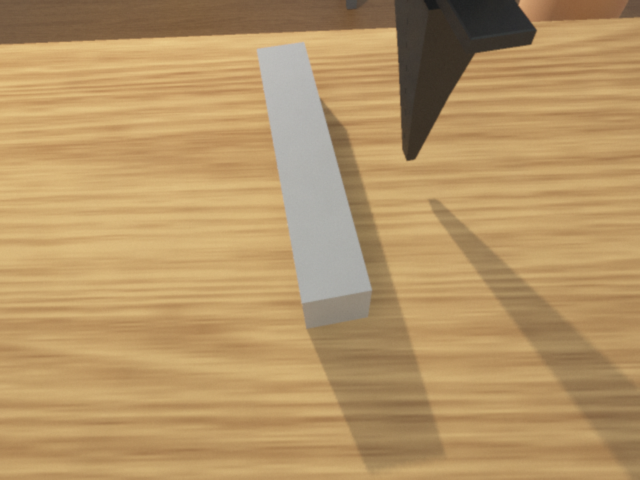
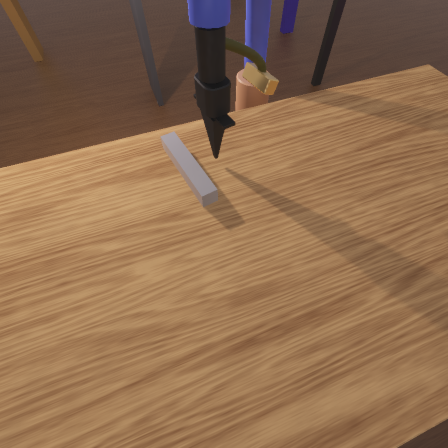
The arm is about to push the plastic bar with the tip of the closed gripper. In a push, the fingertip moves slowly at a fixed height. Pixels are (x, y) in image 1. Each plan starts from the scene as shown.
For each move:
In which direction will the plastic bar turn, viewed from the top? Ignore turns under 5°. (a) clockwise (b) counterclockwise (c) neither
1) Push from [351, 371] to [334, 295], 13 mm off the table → c
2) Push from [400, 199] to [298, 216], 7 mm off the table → a
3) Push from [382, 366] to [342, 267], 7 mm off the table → c
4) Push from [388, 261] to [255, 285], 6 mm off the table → a
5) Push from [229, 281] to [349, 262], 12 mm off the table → b
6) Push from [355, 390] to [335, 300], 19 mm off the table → c
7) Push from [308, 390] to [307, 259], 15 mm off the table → c
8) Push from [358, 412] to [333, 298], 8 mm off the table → c
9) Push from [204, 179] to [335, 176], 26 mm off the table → b
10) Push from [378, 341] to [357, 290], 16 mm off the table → c
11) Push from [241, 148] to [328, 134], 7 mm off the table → a
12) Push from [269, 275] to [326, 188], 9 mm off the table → b
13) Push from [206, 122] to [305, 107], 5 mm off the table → a
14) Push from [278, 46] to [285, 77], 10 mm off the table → c
